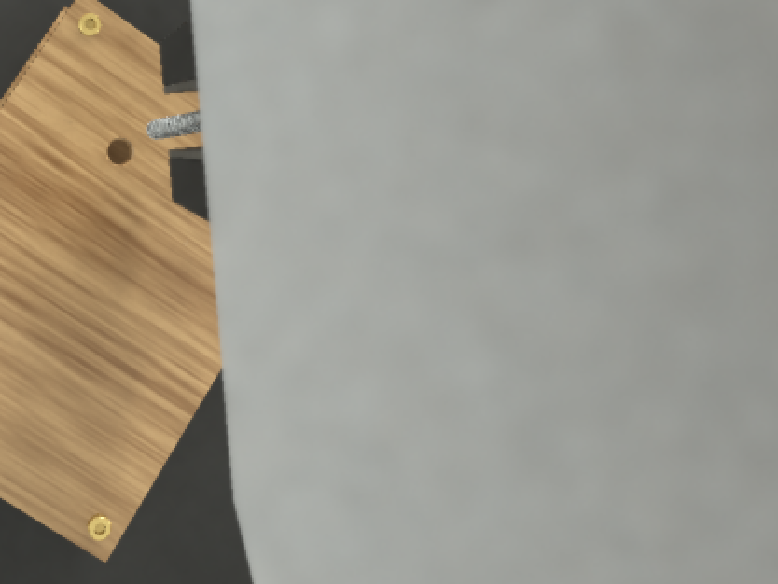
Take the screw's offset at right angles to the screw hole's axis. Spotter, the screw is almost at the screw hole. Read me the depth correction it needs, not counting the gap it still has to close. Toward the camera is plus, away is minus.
+4 mm

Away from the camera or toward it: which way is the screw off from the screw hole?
away

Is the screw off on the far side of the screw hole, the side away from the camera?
Yes

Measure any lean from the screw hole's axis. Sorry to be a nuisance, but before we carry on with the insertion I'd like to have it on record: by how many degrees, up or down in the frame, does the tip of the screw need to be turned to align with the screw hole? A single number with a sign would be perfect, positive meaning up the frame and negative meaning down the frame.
+4°

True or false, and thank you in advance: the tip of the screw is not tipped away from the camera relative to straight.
True

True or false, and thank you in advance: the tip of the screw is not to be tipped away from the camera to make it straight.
False

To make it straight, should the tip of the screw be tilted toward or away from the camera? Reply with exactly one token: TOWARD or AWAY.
AWAY

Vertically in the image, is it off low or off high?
High

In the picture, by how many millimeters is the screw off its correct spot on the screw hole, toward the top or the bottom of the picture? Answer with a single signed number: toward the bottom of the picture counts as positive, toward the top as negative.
-5 mm

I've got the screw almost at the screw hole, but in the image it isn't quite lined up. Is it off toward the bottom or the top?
top
